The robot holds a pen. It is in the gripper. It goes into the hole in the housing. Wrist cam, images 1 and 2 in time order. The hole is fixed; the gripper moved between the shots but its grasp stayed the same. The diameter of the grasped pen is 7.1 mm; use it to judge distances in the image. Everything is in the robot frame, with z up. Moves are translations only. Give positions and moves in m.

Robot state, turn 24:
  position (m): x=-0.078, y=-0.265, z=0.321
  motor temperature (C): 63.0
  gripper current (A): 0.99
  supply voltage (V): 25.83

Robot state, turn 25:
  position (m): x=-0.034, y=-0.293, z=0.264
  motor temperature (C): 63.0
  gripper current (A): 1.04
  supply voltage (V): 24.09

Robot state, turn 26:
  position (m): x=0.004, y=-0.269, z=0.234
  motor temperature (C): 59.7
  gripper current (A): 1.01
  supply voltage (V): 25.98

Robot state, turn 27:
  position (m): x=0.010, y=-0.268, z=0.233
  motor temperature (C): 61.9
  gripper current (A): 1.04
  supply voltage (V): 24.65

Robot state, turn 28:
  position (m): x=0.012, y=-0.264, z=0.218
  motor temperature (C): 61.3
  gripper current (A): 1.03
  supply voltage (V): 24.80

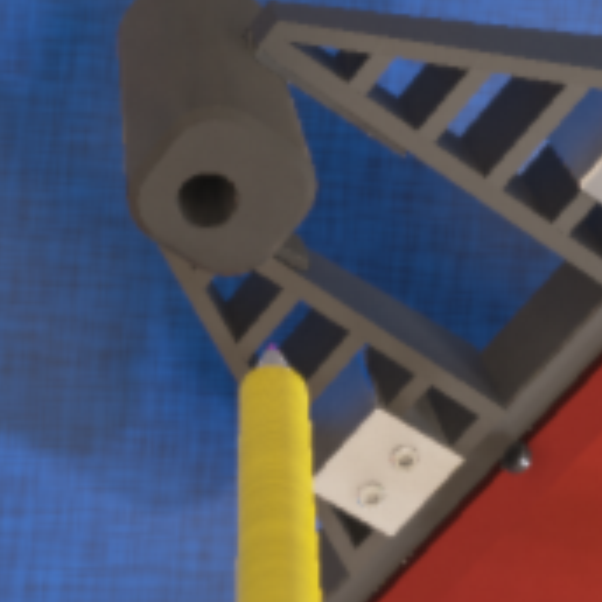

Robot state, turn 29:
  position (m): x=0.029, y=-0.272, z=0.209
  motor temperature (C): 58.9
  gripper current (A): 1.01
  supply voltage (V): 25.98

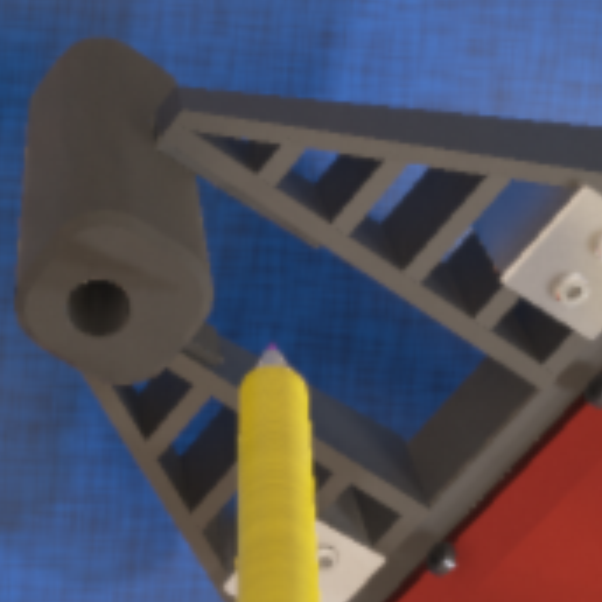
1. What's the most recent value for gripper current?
1.01 A
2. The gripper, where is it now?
x=0.029, y=-0.272, z=0.209
